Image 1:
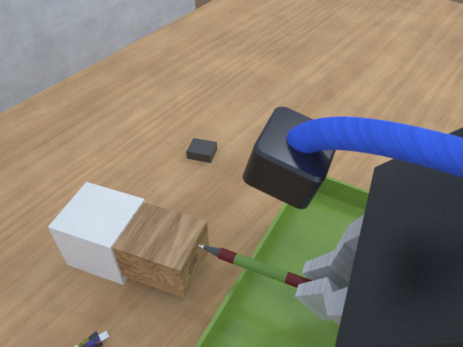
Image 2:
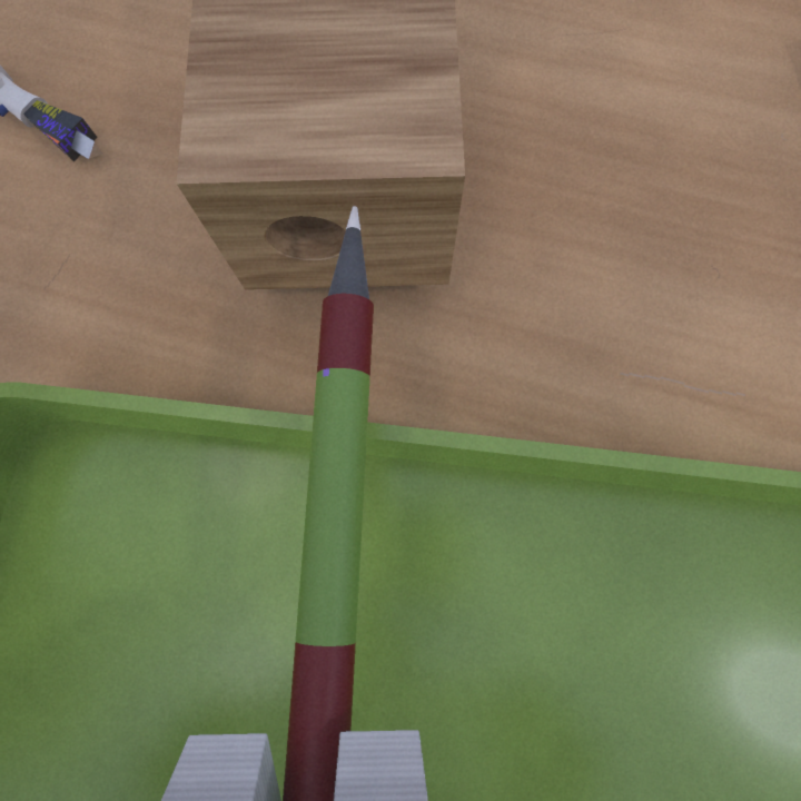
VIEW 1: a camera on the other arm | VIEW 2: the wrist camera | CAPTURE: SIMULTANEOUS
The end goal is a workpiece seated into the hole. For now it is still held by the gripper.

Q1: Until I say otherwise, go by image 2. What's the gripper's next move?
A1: Tilt the workpiece's rear end 3 deg right, pivoting on its leading end. Shift the workpiece 7.0 mm left and 10.6 mm to the far side. Then guide it straight in.
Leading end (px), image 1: (198, 245)
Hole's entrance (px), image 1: (193, 264)
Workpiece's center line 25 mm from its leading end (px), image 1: (235, 258)
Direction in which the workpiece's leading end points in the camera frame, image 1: [-0.91, -0.27, 0.31]
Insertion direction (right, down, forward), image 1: [-0.93, -0.24, 0.27]
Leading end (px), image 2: (354, 207)
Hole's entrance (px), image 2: (307, 239)
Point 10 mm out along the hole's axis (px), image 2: (306, 297)
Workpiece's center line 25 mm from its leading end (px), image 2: (343, 372)
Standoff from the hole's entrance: 0.6 mm
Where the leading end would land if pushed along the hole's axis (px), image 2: (354, 204)
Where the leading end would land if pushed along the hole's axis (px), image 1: (197, 244)
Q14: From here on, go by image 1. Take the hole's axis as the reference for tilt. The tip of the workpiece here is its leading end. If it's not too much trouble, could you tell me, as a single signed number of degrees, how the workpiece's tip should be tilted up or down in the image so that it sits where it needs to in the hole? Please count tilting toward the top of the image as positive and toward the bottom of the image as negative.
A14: -3°
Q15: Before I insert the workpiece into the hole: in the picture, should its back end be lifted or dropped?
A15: Lifted
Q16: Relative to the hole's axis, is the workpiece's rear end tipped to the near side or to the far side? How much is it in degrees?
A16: 2 deg to the near side
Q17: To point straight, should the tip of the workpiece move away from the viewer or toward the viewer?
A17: toward
